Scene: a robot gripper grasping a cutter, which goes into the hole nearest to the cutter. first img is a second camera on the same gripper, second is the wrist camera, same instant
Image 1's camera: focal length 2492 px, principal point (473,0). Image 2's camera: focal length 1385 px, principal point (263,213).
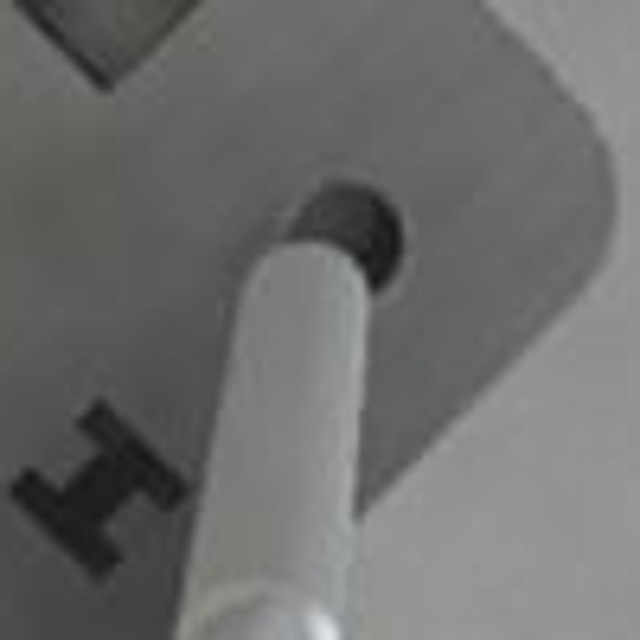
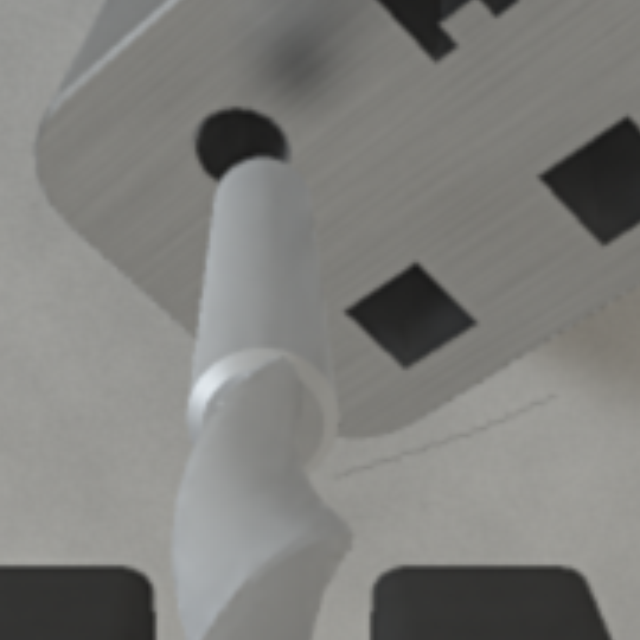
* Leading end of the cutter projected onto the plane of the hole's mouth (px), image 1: (296,275)
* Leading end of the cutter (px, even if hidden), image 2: (263,203)
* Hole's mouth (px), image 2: (240,152)
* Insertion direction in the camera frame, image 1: [-0.13, 0.00, 0.99]
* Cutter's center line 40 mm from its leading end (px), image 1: (262,613)
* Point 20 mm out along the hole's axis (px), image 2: (206,276)
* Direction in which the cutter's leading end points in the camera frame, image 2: [0.00, -0.27, 0.96]
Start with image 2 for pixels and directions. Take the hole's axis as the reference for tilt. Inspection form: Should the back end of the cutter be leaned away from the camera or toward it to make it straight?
The back end should be leaned 18° away from the camera.
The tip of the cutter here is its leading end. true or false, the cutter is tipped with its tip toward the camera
false
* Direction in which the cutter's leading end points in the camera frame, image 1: [-0.01, -0.29, 0.96]
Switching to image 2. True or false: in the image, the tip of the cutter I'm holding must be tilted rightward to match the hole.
True
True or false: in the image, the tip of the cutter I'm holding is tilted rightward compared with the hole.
False
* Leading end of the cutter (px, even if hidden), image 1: (306,295)
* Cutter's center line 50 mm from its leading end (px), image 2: (263,471)
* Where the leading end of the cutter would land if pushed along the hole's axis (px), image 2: (278,135)
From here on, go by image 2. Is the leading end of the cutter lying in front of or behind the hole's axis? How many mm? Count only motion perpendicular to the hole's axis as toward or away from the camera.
In front, 3 mm
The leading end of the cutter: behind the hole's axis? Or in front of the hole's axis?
In front
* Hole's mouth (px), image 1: (346,245)
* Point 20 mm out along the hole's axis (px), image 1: (370,276)
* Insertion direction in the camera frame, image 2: [0.12, -0.53, 0.84]
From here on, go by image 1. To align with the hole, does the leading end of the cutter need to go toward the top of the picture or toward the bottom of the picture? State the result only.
Up
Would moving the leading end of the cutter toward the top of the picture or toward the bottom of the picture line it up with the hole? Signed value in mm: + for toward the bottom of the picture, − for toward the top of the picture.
-2
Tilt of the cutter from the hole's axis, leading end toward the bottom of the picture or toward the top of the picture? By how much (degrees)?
Up, 17 degrees
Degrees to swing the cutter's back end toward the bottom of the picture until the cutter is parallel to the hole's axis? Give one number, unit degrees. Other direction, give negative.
-17
